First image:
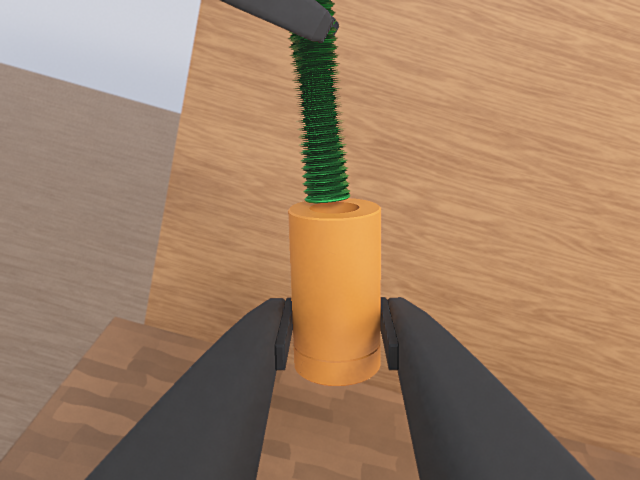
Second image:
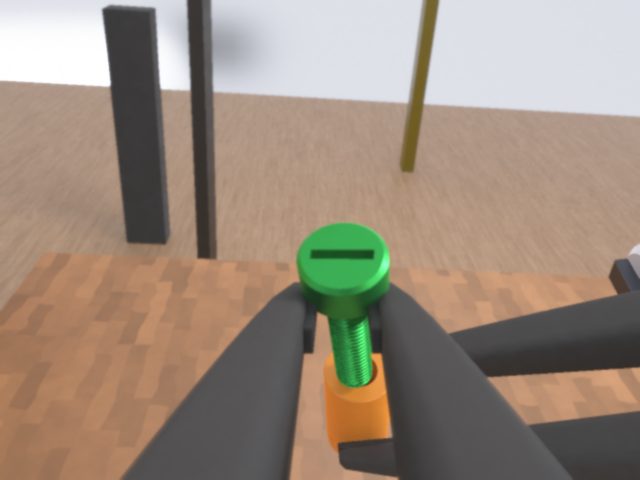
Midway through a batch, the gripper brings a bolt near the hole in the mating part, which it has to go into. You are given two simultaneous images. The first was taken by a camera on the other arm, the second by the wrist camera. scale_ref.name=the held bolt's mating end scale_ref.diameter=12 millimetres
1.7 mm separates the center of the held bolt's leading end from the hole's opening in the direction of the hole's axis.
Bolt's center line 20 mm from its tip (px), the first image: x=320, y=118
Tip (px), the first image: x=327, y=199
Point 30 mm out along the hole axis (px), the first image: x=332, y=82

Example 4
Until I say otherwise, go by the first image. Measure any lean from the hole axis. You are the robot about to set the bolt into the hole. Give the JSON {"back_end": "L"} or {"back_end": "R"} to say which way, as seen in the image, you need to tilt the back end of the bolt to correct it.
{"back_end": "R"}

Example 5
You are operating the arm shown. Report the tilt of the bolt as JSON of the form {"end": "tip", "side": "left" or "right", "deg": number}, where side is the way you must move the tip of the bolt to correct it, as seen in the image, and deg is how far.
{"end": "tip", "side": "left", "deg": 4.0}
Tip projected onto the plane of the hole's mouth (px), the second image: x=354, y=374
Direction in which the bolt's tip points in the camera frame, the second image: [0.09, 0.64, 0.77]
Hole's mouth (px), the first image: x=334, y=207
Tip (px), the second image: x=354, y=372

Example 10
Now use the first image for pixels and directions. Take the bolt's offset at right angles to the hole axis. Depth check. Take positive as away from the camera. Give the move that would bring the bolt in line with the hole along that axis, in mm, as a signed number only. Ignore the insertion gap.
-1.7

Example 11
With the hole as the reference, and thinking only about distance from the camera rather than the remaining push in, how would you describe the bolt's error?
Further from the camera than the target

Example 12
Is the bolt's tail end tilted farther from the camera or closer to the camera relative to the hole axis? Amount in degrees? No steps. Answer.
3.7° farther

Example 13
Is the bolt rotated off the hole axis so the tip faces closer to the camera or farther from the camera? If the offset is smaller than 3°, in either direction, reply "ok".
Closer
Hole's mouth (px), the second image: x=358, y=370
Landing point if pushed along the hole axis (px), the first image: x=327, y=206

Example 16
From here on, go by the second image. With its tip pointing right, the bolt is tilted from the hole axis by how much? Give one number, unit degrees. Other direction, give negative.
3.1

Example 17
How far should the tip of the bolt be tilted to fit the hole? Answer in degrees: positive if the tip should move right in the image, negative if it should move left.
-3.1°
